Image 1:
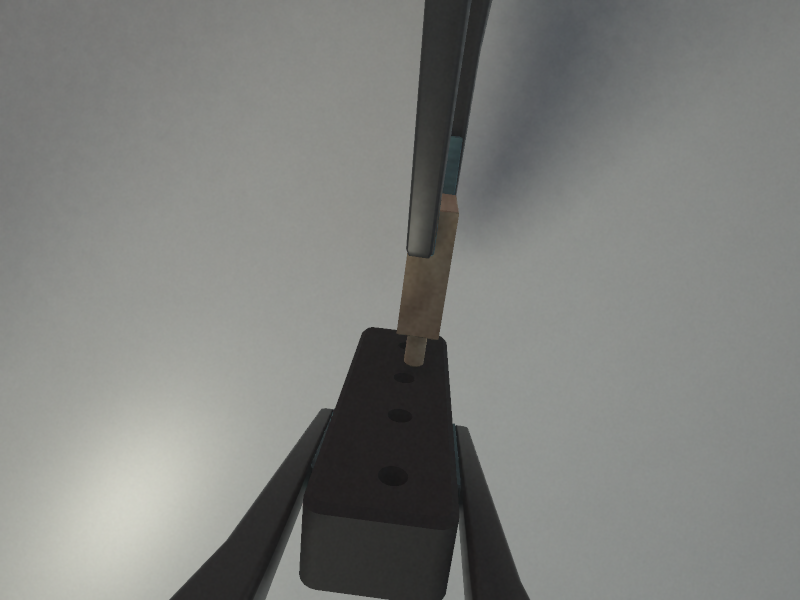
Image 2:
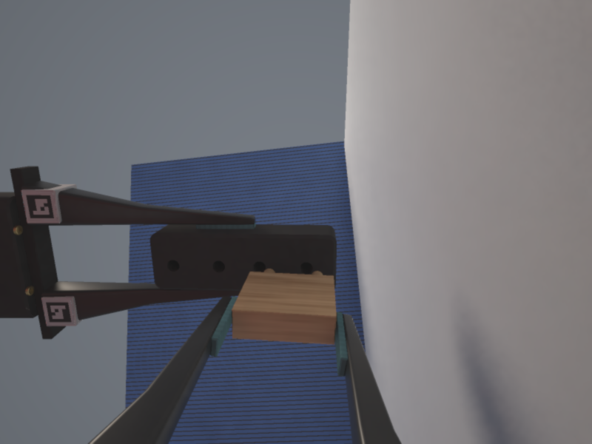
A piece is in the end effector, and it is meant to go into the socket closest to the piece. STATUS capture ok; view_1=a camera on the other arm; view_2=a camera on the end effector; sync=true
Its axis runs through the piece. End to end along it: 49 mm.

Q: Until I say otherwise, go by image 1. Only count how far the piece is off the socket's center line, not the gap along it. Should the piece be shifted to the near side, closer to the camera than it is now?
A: Yes
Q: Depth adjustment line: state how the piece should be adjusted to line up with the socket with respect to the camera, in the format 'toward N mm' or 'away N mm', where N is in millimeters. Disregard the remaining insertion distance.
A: toward 5.7 mm
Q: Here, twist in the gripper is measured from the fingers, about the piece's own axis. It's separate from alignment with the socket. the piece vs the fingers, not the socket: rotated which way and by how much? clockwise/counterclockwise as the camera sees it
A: counterclockwise, 6°
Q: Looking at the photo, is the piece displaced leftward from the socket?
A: No
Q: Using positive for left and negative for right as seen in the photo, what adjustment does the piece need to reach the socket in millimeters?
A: +2.6 mm
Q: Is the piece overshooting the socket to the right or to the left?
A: right
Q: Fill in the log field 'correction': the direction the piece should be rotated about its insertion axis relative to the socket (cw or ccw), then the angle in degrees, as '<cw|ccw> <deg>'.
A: ccw 2
